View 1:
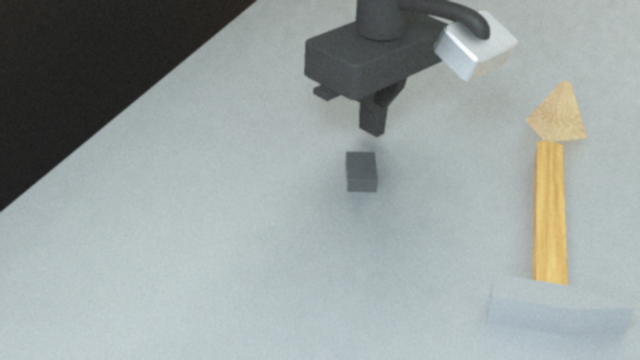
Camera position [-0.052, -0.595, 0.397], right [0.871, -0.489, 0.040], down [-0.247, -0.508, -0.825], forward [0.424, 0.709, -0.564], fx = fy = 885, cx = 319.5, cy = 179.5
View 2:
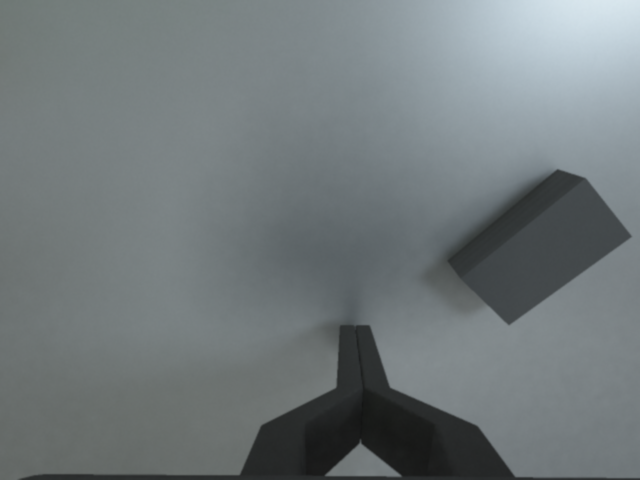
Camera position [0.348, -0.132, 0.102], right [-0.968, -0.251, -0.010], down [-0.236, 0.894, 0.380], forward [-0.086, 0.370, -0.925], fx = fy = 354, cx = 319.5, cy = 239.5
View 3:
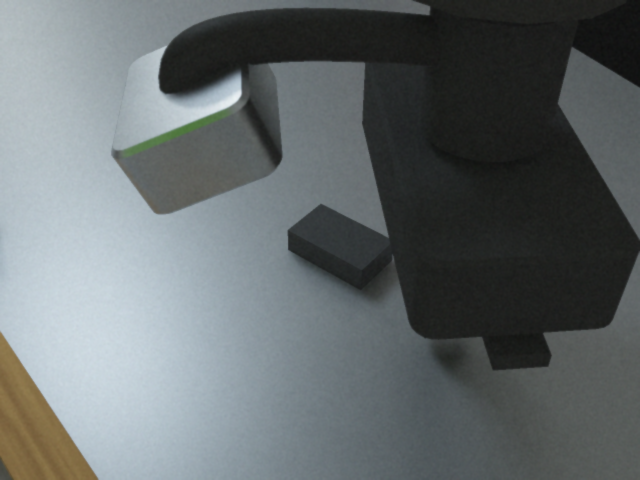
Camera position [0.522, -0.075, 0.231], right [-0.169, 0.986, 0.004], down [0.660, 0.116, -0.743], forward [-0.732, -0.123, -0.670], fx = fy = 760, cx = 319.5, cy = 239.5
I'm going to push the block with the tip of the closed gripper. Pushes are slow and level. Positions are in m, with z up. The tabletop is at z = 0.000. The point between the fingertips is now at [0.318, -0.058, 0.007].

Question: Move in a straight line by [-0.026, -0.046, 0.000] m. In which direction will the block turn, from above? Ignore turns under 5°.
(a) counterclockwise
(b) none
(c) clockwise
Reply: c
